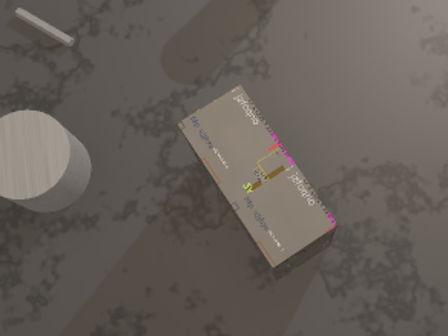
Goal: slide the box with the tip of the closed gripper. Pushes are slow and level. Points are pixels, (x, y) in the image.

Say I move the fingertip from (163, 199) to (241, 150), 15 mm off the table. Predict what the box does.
It slides, and turns clockwise by about 35° (seen from above).
